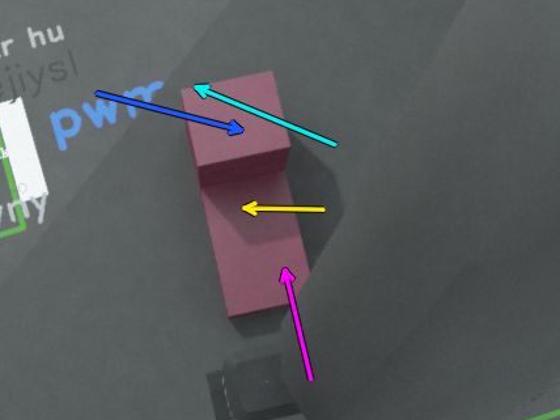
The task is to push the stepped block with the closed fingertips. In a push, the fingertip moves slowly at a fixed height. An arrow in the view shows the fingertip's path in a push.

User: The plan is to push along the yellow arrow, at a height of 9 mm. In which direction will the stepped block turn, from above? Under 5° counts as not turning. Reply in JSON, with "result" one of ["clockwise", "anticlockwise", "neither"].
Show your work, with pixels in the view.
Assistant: The push goes from (323, 209) to (244, 208).
In the view, it goes mostly left.
The center of mass is at (241, 168). Projected to the push's height, it's at (240, 175).
The push's line passes below the center of mass.
Pushing left, below the center of mass, turns it clockwise.
Answer: {"result": "clockwise"}
